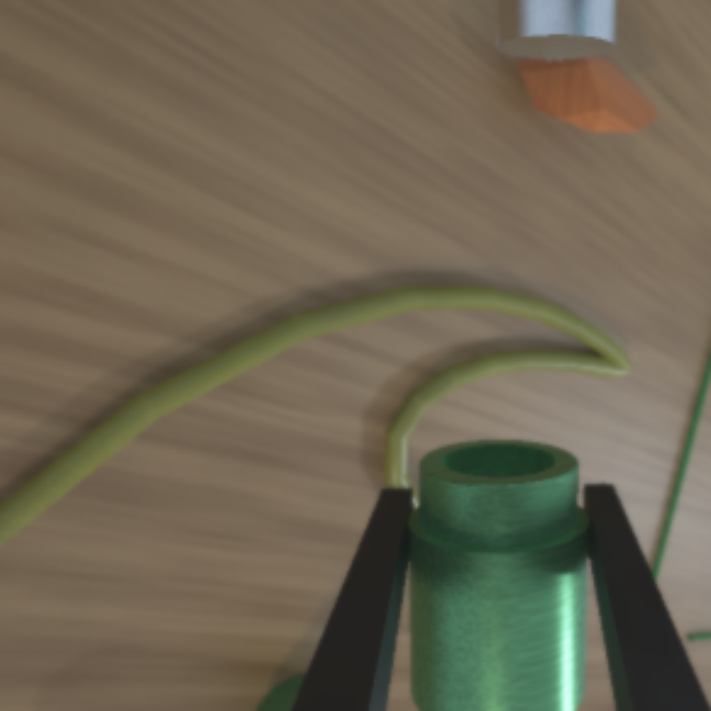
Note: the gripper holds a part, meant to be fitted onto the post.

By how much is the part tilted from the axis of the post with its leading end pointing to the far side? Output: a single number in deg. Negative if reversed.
1
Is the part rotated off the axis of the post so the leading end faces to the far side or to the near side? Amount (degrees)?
1 degree to the far side
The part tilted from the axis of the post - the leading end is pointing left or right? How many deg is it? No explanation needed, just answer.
1 degree right
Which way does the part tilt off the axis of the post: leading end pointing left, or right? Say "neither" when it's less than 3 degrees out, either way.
neither
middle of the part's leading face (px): (499, 459)
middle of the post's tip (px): (556, 47)
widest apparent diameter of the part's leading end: 160 px
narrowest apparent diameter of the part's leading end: 46 px
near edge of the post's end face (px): (558, 34)
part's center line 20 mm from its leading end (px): (498, 585)
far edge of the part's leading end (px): (501, 439)
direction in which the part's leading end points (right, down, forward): [0.01, -0.99, -0.16]
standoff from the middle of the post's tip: 58.4 mm
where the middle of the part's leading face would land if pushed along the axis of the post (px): (494, 49)
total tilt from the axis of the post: 1 degree
